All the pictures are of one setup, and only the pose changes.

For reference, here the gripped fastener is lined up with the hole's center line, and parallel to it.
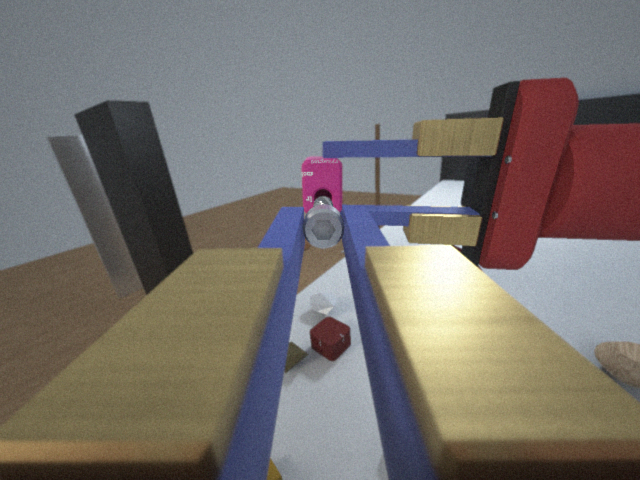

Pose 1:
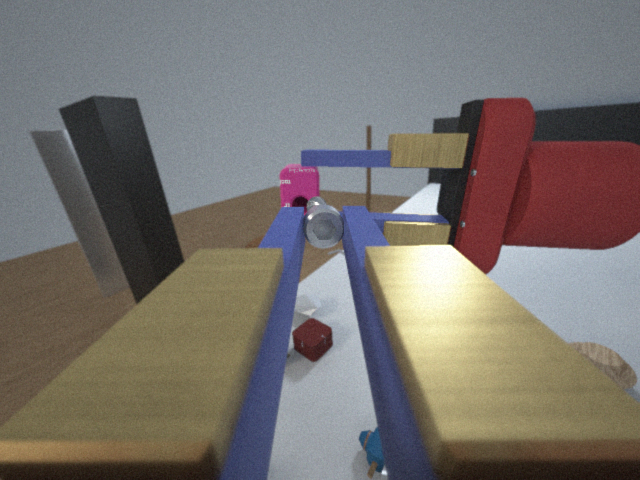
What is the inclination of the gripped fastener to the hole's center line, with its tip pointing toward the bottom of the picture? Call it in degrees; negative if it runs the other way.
0

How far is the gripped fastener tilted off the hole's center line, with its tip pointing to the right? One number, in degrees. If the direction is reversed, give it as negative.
-4

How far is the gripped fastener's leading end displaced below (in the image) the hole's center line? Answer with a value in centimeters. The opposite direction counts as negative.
-0.59
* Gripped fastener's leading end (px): (316, 205)
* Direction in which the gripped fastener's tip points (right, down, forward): [-0.09, -0.36, 0.93]

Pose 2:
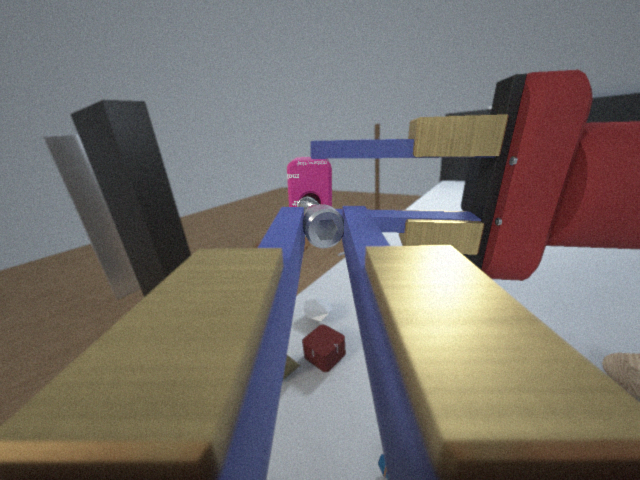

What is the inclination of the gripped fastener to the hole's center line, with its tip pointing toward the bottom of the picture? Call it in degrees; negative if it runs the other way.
0

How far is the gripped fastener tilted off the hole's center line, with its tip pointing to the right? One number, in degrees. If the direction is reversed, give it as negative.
-14

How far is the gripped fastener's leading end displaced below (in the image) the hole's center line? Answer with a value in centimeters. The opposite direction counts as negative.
+0.05
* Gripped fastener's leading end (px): (307, 206)
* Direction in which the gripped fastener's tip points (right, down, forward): [-0.24, -0.36, 0.90]

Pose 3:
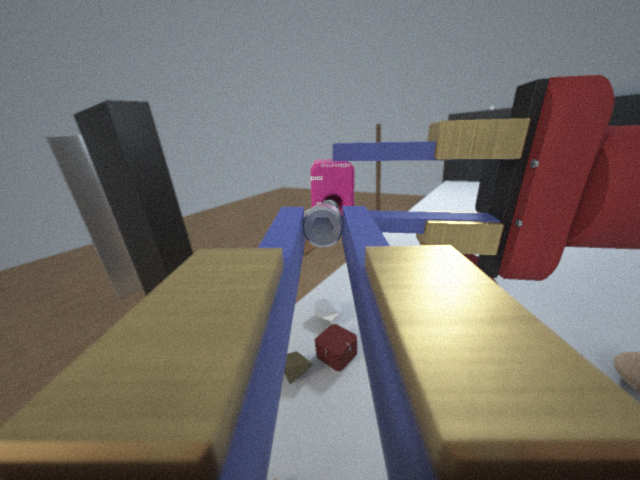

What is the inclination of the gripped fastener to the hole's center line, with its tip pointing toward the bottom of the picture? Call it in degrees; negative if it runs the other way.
+4

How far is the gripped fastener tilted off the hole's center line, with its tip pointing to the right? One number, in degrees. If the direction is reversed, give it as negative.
+5

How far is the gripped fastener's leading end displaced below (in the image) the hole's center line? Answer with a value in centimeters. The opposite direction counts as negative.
+0.11
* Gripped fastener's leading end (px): (329, 209)
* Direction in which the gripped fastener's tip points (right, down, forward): [0.10, -0.30, 0.95]

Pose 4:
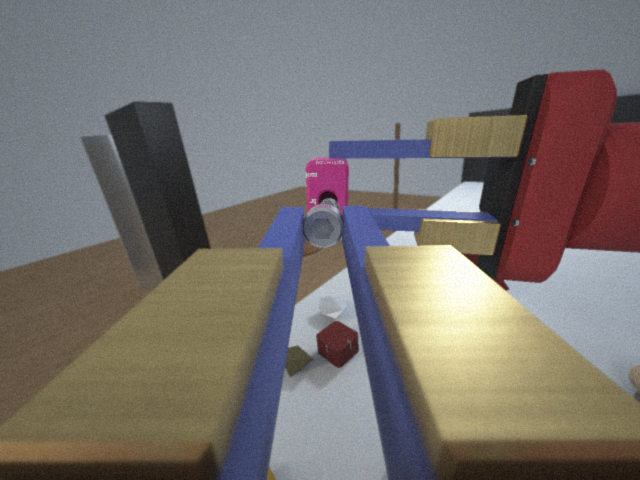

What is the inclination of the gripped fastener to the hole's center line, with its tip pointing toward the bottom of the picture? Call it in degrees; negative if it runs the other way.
+2

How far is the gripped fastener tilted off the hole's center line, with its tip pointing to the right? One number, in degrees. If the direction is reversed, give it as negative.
+1

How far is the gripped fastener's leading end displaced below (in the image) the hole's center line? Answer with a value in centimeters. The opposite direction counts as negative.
+0.13
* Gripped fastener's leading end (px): (329, 207)
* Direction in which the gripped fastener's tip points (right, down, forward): [0.10, -0.33, 0.94]

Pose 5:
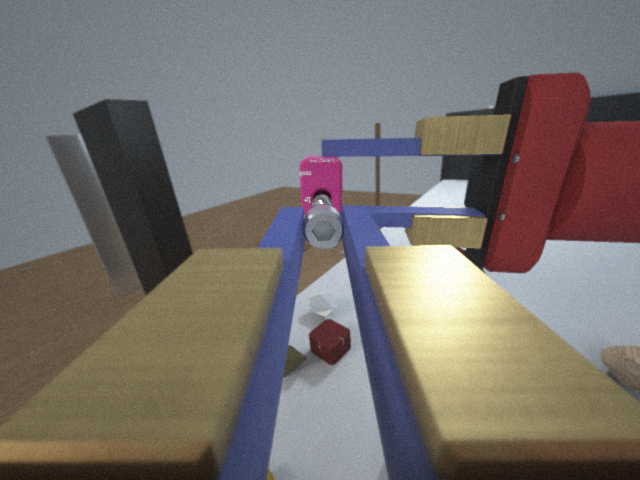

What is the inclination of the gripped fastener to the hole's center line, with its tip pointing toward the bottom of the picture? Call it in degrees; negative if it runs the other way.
-2

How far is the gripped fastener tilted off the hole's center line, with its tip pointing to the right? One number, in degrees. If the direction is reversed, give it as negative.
-1

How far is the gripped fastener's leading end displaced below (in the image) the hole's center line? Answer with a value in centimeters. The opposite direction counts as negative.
0.00
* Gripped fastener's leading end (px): (321, 204)
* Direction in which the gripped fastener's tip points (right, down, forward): [-0.01, -0.39, 0.92]
